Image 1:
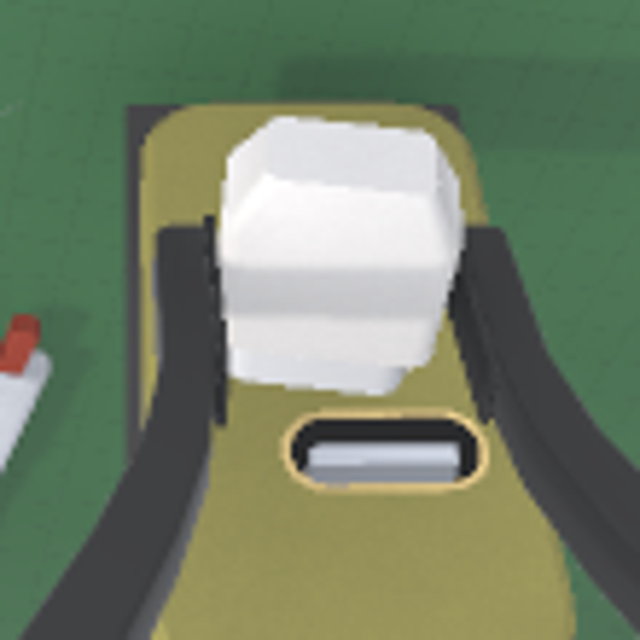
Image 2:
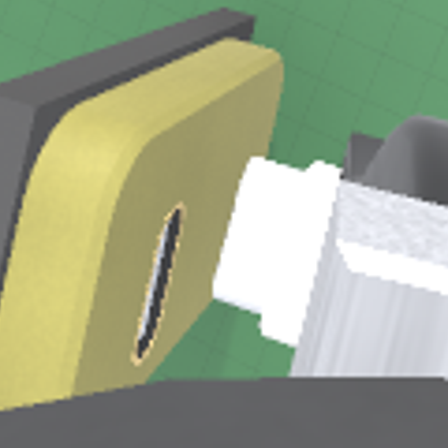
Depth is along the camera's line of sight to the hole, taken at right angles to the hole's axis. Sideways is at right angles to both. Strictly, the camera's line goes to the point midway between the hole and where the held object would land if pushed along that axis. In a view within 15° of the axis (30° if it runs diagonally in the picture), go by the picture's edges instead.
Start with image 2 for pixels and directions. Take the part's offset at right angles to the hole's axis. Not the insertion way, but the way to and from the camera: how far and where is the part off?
3 mm too far from the camera
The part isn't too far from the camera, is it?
Yes, it is.
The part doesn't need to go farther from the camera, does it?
No, it doesn't.
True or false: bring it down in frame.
True
